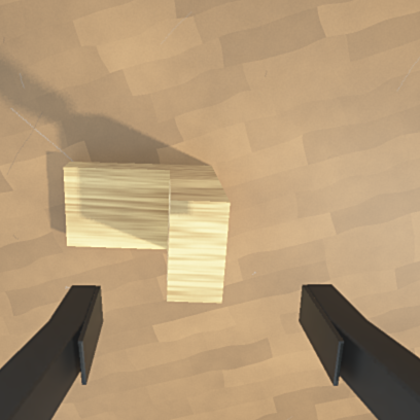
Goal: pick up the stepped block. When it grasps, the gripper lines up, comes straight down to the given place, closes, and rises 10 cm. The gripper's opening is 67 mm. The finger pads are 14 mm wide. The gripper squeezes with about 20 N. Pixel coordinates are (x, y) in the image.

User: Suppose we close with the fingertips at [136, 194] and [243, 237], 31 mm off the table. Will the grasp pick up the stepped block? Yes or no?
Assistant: Yes
